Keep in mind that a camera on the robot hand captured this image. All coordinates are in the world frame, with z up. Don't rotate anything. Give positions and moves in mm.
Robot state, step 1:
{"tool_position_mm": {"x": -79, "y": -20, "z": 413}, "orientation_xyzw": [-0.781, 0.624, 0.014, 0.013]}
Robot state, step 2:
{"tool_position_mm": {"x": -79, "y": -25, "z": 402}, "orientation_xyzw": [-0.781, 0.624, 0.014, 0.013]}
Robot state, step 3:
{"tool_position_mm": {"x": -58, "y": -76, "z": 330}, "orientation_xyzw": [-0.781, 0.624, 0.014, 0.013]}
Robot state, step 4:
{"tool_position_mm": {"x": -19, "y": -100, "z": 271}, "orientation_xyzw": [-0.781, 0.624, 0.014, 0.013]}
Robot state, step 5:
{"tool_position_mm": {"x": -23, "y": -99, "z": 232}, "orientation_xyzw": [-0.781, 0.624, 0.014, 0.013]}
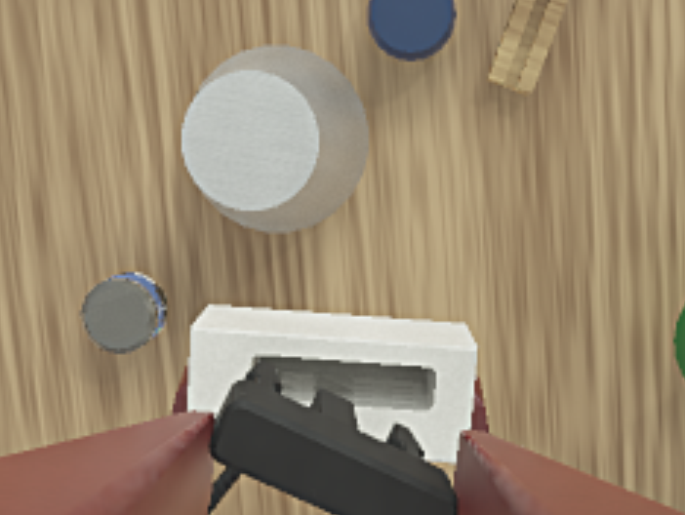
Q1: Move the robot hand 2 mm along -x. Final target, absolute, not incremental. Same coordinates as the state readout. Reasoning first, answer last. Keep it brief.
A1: Now at {"x": -23, "y": -99, "z": 232}
Move by {"x": -2, "y": 0, "z": 0}
x: -23 - 2 = -25
y: -99 + 0 = -99
z: 232 + 0 = 232
Answer: {"x": -25, "y": -99, "z": 232}
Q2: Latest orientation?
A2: [-0.781, 0.624, 0.014, 0.013]
